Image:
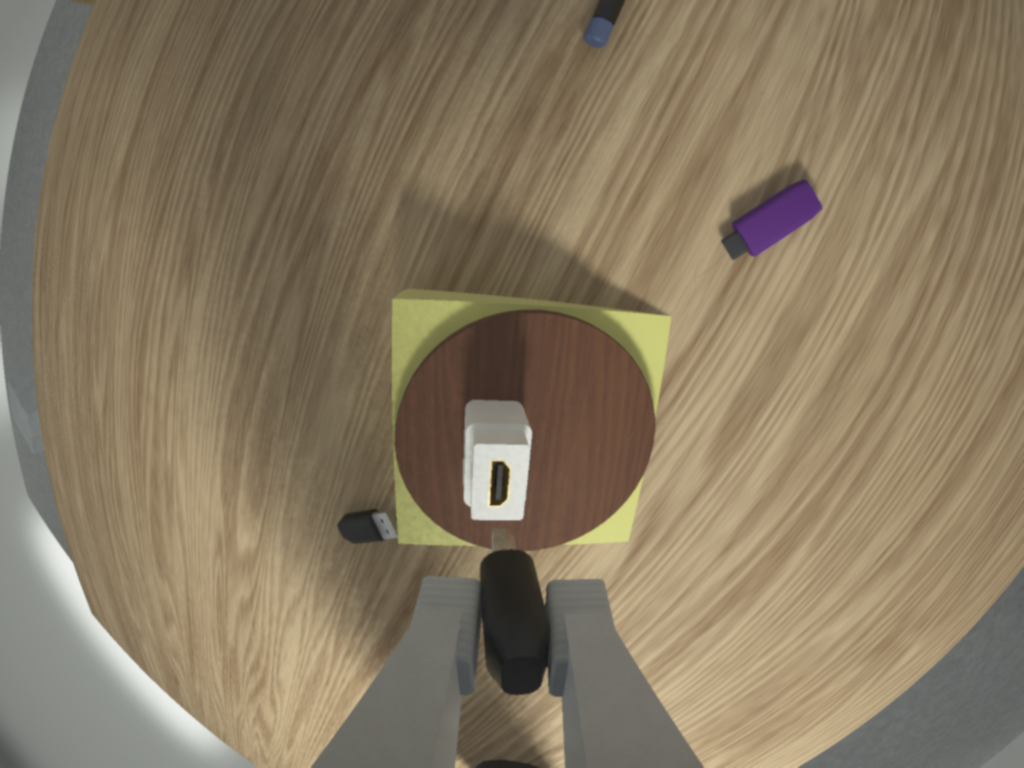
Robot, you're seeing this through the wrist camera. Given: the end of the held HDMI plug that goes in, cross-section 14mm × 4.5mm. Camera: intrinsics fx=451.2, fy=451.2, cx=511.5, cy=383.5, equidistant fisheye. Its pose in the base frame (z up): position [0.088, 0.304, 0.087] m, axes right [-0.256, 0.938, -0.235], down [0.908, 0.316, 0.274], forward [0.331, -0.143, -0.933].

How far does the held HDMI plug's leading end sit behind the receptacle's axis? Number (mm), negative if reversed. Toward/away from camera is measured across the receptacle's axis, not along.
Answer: -3.2

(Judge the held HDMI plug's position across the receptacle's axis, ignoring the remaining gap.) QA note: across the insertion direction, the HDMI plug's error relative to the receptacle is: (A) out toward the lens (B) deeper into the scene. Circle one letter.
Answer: A

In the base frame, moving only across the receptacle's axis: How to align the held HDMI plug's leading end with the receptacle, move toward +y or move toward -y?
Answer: +y

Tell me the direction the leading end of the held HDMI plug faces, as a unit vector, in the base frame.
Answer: [0.13, -0.31, -0.94]

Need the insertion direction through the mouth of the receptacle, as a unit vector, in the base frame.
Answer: [0.06, -0.33, -0.94]

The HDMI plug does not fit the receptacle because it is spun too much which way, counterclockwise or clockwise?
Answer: counterclockwise

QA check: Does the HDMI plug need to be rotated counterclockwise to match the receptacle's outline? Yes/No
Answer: No

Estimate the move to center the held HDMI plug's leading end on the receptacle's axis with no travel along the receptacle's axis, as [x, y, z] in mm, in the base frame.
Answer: [2.4, 2.7, -0.8]

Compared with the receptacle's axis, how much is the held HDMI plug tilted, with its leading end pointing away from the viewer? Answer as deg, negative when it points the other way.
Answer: 4

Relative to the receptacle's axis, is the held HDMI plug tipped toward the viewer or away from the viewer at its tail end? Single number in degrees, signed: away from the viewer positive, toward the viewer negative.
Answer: -4

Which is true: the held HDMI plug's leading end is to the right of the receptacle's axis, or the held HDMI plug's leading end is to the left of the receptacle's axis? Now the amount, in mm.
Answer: 1.8 mm left
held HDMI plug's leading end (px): (502, 555)
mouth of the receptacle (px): (499, 484)
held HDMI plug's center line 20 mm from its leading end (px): (512, 619)
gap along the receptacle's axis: 35.2 mm
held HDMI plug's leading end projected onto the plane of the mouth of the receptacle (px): (491, 475)
